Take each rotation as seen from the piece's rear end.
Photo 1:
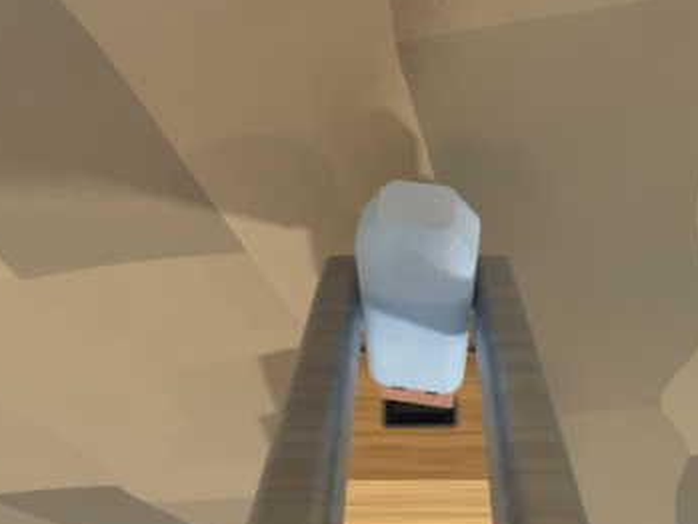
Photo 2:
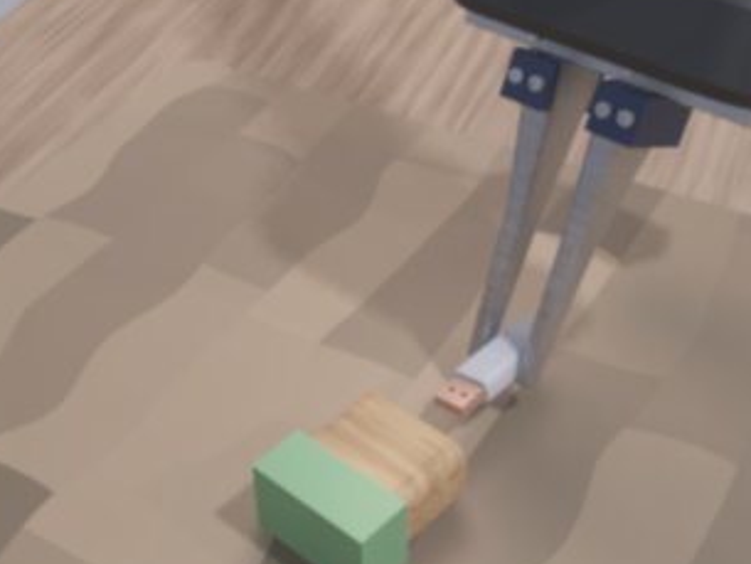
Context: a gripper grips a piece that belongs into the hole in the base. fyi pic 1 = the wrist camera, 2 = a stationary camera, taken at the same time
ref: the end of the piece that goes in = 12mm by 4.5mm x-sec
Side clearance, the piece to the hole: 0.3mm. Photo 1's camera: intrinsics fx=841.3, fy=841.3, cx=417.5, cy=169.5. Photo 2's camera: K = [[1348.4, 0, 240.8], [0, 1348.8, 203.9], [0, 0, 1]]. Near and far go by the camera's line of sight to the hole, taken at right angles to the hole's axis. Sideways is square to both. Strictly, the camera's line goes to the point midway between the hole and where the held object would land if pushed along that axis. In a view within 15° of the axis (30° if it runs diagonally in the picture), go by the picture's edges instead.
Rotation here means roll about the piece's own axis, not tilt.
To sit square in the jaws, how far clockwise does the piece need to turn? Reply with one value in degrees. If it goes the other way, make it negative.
-9
